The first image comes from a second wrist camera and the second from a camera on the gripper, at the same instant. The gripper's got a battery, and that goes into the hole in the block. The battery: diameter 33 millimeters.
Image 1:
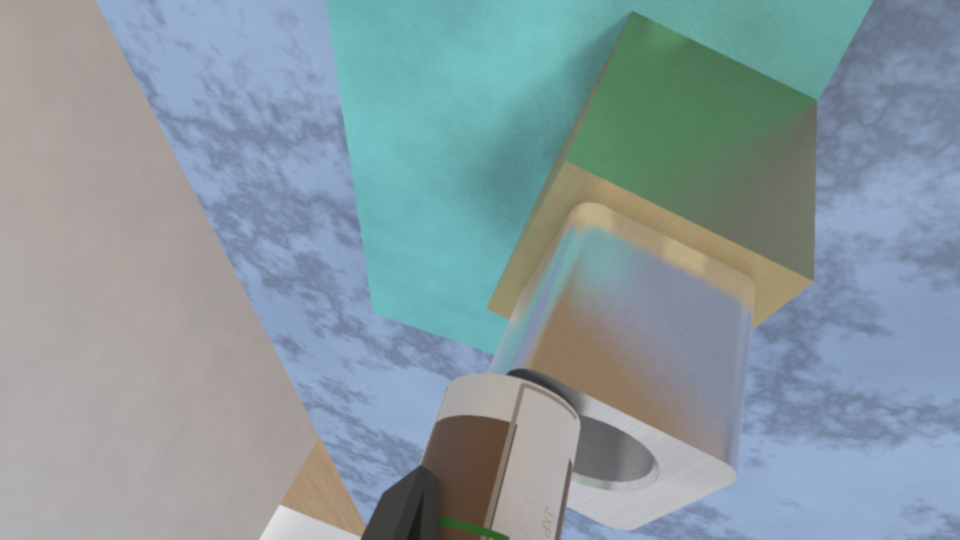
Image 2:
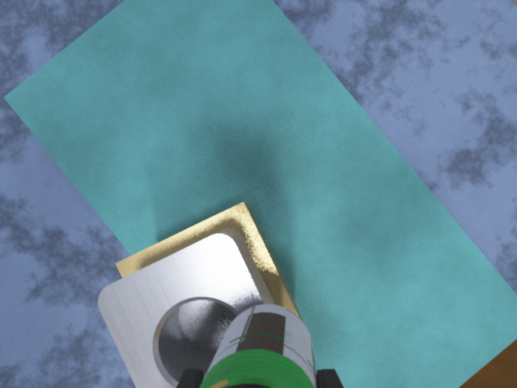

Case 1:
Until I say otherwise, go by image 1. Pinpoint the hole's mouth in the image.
[583, 453]
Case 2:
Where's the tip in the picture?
[511, 410]
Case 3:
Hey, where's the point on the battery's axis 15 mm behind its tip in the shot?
[495, 470]
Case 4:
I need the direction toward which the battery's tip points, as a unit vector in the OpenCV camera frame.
[0.26, -0.74, 0.62]
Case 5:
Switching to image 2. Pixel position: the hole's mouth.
[201, 346]
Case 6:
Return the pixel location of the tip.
[268, 347]
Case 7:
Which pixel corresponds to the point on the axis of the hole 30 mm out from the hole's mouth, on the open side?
[188, 377]
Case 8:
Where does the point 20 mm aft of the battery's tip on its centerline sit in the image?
[264, 371]
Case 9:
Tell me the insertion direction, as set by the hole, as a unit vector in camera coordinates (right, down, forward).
[0.00, 0.03, 1.00]
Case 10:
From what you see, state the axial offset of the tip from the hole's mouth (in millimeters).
3.7 mm
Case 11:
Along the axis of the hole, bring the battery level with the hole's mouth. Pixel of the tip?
[268, 344]
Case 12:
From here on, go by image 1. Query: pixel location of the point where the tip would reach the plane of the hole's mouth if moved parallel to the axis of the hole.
[515, 397]
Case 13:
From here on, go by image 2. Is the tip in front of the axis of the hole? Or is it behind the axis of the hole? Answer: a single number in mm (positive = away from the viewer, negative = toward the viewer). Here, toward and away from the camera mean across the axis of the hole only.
-5.1
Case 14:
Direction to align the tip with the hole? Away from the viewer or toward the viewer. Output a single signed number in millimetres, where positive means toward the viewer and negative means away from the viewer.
-5.1
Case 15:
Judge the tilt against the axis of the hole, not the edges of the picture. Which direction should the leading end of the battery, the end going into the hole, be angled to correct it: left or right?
left
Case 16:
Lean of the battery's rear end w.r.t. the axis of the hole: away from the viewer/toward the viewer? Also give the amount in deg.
away, 3°
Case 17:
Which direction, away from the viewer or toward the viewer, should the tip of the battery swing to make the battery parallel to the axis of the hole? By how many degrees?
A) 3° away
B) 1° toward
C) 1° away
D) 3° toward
A
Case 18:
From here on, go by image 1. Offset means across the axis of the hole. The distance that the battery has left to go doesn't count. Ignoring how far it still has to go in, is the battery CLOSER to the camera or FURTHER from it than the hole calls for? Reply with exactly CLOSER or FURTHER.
CLOSER
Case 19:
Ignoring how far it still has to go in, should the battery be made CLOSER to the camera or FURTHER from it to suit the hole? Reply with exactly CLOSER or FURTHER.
FURTHER
